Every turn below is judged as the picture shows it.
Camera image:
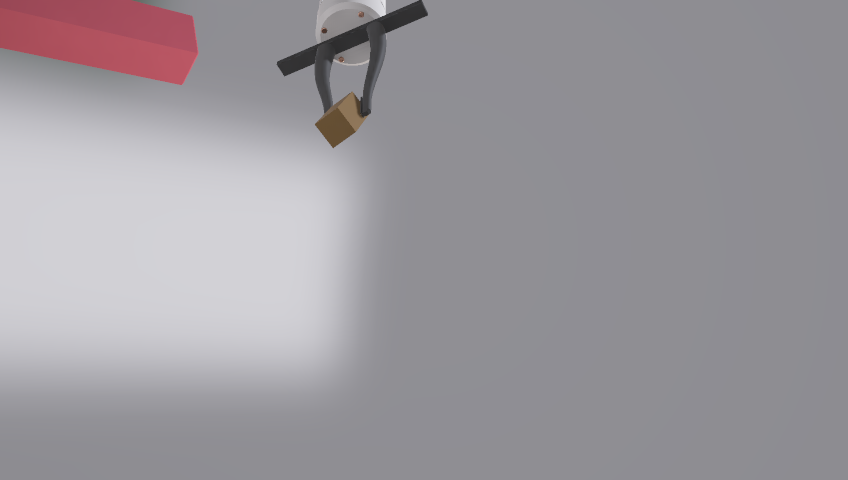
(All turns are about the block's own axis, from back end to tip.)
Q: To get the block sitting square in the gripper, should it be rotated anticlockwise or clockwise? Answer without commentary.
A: Clockwise

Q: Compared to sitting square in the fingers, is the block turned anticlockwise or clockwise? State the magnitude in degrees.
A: 13° anticlockwise
